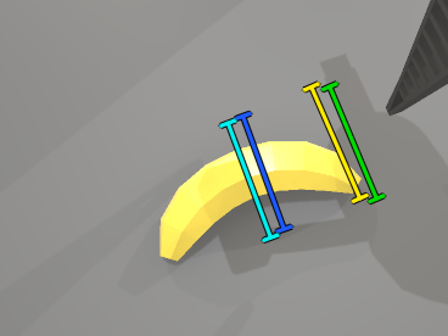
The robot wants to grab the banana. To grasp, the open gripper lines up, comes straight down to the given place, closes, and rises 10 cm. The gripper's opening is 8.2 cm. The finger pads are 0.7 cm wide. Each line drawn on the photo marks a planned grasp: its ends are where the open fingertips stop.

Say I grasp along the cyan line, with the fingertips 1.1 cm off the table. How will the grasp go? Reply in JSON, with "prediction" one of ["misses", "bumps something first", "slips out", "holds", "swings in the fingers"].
{"prediction": "holds"}
